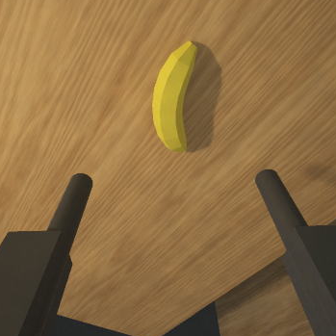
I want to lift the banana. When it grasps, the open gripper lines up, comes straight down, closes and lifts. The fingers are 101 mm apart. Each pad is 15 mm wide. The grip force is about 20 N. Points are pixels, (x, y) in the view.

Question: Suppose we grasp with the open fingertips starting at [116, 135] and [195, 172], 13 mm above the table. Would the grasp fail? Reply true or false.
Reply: true
